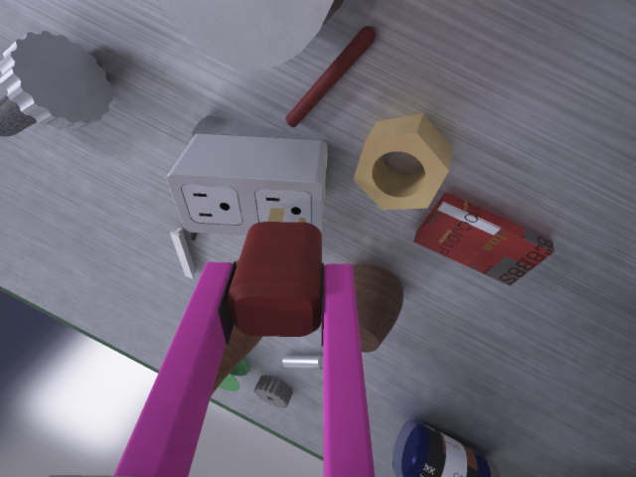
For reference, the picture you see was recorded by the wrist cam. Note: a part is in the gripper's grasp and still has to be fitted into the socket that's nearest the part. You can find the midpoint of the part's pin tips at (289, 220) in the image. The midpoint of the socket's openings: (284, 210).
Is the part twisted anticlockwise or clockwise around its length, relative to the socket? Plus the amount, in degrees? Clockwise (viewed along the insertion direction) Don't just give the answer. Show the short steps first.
Across its tip, its midline runs from (272, 220) to (306, 220)
Matched to the socket, that would run from (272, 220) to (306, 221)
So it's rolled about 1° anticlockwise
=> Anticlockwise, 1°
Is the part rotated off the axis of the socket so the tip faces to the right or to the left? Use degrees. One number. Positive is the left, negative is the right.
1
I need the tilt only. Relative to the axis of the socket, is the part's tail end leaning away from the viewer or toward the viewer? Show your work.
Tip at (289, 220)
50 mm back along its center line: (277, 297)
If it were straight, that would be at (272, 309)
The difference has a component of 12.0 px toward the viewer
At about 1.52 px/mm, that's 12.0 / 1.52 = 7.9 mm
Its tail end leans asin(7.9 / 50) = 9° that way, so its tip points away from the viewer
=> Toward
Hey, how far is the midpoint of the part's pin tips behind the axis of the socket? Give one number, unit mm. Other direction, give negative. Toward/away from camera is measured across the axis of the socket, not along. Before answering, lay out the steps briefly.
Tip at (289, 220), socket at (284, 210)
Gap along the axis ≈ 6.7 mm
Pushed straight in, it lands at (290, 211)
Its miss has a component of 0.1 px away from the viewer
Scale that way ≈ 1.53 px/mm
Offset = 0.1 / 1.53 = 0.1 mm
=> 0.1
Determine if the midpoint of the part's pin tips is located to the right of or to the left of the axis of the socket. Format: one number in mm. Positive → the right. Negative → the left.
3.4
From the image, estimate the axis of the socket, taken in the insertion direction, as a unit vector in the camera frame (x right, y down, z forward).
[0.07, -0.70, 0.71]
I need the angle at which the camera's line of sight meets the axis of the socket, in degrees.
41°
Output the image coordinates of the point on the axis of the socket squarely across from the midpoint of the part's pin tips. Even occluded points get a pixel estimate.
(282, 219)
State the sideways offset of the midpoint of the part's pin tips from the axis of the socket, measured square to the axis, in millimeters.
3.4 mm
